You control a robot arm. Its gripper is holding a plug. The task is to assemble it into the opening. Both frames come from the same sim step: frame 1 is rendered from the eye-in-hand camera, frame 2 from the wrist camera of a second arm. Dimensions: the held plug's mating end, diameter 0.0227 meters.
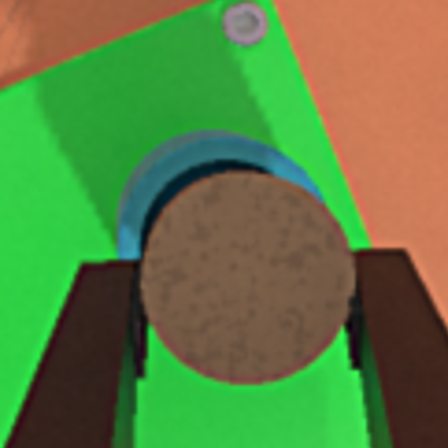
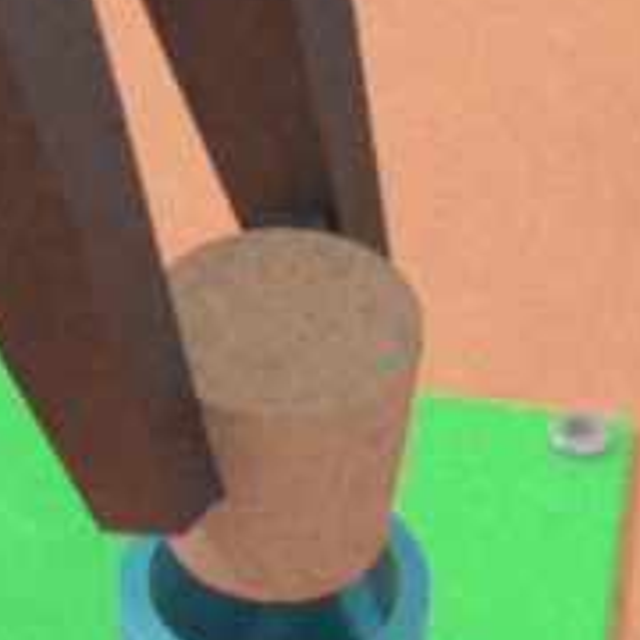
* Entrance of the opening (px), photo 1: (226, 245)
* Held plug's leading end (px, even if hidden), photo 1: (230, 253)
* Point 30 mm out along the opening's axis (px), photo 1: (248, 278)
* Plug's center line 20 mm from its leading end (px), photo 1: (245, 275)
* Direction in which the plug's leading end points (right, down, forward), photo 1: [-0.13, -0.19, 0.97]
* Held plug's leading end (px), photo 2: (276, 518)
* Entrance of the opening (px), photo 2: (273, 577)
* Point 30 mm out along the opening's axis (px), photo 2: (281, 339)
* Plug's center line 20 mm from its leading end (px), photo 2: (282, 356)
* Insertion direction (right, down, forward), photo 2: [-0.03, 0.73, 0.69]
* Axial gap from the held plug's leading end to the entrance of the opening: 7.8 mm
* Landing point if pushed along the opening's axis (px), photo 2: (274, 577)
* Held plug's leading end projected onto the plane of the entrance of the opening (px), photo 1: (225, 245)
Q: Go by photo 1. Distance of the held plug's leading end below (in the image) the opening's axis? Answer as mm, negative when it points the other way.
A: 0.0
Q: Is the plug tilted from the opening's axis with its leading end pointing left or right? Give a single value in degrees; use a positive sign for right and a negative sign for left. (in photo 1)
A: 0.1
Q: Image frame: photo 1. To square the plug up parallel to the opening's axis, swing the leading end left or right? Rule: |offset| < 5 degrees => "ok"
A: ok
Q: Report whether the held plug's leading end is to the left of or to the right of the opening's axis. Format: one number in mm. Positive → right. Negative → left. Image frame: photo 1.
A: -0.1
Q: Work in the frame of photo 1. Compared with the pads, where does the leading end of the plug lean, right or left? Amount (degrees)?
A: Left, 5.2 degrees
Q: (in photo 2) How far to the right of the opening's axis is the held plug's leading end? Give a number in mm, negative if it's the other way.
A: 0.1
